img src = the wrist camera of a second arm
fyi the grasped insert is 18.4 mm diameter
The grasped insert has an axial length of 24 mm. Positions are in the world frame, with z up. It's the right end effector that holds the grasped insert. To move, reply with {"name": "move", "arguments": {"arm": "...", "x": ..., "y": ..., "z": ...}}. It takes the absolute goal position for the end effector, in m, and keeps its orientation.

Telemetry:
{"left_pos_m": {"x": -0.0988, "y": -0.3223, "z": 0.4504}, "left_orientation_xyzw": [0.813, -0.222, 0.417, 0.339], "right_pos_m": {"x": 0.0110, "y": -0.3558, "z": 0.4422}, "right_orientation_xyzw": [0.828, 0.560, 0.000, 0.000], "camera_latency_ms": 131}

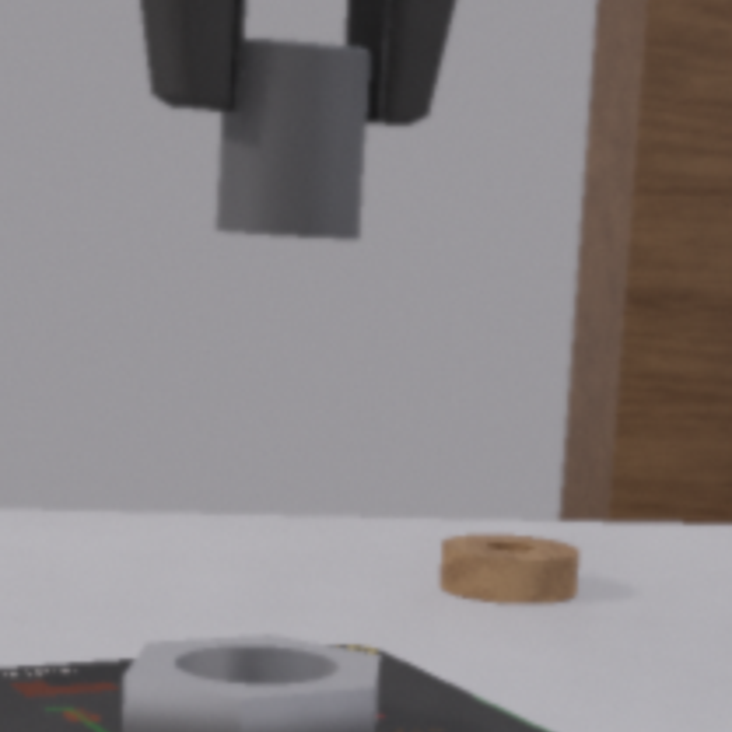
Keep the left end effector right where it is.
{"name": "move", "arguments": {"arm": "left", "x": -0.0988, "y": -0.3223, "z": 0.4504}}
